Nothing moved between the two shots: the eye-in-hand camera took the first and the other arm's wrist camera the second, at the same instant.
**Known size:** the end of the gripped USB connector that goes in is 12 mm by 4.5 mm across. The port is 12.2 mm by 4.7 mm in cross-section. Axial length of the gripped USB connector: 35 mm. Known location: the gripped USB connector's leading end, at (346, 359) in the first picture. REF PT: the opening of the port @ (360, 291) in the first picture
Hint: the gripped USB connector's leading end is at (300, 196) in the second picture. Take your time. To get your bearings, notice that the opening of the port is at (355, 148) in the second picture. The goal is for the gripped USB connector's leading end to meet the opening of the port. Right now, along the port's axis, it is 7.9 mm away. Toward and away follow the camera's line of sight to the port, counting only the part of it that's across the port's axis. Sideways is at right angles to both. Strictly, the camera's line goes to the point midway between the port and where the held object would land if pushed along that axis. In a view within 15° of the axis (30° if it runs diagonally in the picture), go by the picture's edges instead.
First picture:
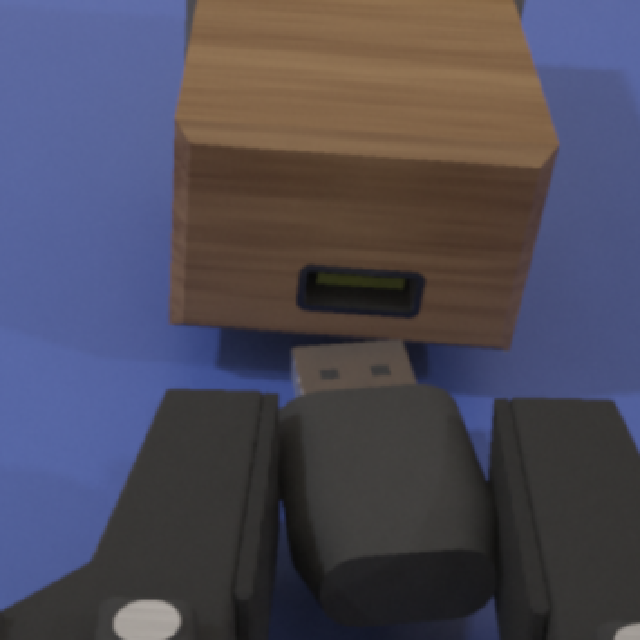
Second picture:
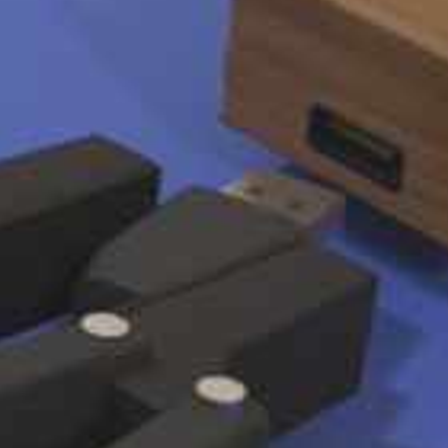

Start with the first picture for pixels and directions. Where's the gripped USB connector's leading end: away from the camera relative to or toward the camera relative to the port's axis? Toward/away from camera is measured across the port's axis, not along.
away

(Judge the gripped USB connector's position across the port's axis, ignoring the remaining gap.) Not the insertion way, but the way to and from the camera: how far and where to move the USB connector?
3 mm closer to the camera

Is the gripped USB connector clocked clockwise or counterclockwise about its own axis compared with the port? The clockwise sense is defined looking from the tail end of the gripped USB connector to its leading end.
counterclockwise

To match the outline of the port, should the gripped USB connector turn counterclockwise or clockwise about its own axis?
clockwise

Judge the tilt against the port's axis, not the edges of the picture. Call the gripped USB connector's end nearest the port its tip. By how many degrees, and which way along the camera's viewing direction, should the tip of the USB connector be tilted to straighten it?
4° toward the camera

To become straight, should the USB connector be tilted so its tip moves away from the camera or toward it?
It should be tilted so its tip moves toward the camera.

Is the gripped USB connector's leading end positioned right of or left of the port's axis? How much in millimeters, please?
left, 2 mm

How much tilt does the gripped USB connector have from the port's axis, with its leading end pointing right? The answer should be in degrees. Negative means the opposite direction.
-8

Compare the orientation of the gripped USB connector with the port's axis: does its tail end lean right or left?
right

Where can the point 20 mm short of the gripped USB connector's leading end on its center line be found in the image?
(378, 477)

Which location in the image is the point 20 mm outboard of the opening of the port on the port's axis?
(365, 409)

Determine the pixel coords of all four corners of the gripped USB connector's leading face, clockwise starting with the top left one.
(291, 346), (402, 337), (401, 372), (291, 380)

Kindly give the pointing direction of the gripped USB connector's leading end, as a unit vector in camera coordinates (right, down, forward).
[-0.04, -0.53, 0.85]

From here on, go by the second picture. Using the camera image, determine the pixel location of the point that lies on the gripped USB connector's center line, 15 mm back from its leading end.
(230, 248)

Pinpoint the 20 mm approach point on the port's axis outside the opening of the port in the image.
(244, 221)

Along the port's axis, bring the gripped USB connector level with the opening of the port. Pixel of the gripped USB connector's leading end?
(343, 167)

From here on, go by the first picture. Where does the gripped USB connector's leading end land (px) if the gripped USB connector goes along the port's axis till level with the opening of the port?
(345, 315)

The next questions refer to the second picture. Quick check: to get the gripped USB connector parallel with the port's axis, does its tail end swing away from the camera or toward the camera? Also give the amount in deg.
away, 8°

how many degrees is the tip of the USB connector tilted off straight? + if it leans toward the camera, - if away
-8°
